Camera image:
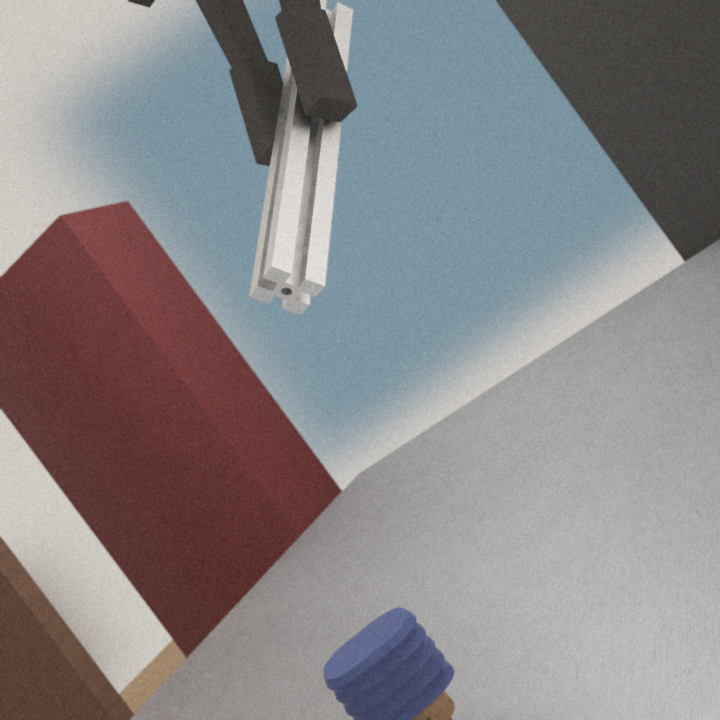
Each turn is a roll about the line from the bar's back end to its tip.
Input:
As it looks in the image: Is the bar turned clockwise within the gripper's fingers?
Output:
no

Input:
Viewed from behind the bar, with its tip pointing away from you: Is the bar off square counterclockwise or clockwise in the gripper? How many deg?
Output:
10.7 deg clockwise

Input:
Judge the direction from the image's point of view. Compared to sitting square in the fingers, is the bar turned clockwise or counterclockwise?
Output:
counterclockwise

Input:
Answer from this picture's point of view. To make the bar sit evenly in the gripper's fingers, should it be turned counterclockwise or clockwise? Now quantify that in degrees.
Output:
10.7 deg clockwise
